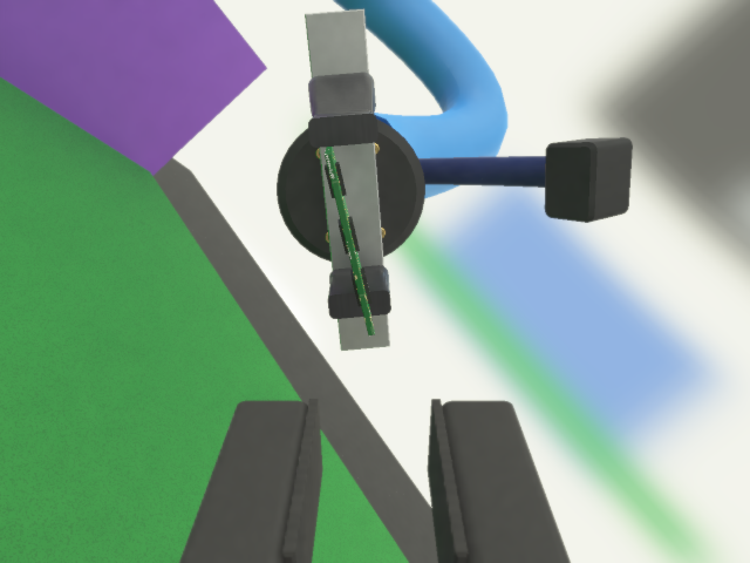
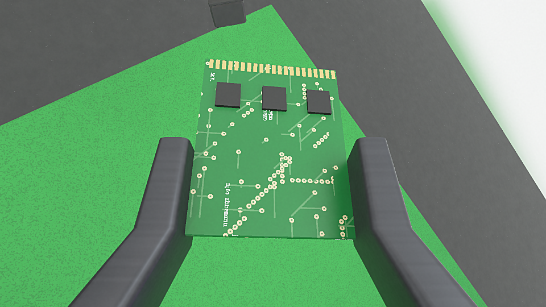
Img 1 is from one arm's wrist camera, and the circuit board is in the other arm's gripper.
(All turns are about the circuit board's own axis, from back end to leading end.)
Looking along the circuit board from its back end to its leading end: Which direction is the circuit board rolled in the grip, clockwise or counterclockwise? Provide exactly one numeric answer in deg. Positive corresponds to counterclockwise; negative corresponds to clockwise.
-8

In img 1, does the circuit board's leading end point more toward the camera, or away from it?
Toward

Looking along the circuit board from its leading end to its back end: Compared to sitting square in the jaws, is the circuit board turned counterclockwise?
Yes

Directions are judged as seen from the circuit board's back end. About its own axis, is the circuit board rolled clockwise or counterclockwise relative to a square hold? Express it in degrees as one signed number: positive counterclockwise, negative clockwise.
-8

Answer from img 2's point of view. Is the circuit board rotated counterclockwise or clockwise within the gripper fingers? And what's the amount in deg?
Clockwise, 8°
